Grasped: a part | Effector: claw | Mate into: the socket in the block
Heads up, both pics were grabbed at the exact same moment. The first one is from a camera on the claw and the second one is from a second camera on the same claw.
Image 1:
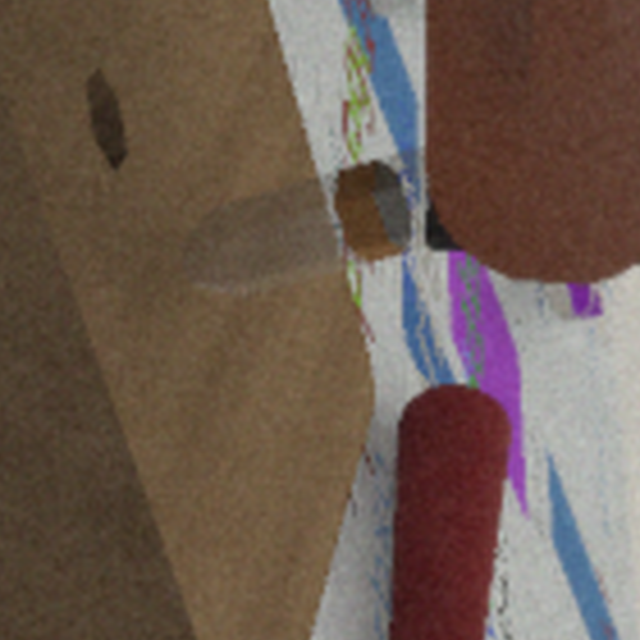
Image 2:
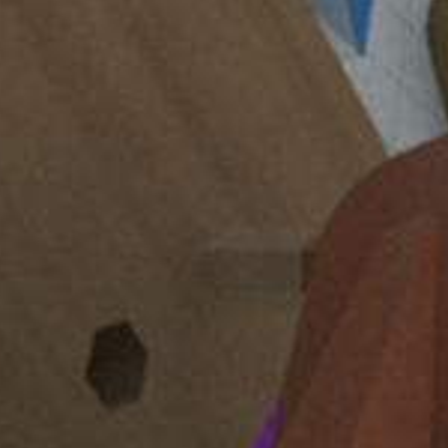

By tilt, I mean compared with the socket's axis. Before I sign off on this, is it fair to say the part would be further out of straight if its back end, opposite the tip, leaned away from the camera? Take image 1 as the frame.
No
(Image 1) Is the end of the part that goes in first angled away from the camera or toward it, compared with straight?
away
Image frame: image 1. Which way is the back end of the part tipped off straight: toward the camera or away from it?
The back end is tipped toward the camera.
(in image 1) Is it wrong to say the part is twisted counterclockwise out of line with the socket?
No
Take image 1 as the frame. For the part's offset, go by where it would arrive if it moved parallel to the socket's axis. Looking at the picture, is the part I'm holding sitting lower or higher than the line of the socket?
lower
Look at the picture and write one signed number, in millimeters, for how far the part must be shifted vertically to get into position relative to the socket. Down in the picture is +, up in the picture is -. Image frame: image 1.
-8.0 mm
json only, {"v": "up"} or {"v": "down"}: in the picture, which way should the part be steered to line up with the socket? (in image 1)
{"v": "up"}
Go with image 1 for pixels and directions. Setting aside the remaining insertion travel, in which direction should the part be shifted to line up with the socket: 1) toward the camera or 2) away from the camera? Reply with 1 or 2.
1
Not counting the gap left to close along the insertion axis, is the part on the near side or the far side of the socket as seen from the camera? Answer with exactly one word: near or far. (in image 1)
far
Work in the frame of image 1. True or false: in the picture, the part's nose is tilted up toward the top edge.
False
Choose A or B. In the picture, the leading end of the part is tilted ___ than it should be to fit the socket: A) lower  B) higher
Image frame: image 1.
A
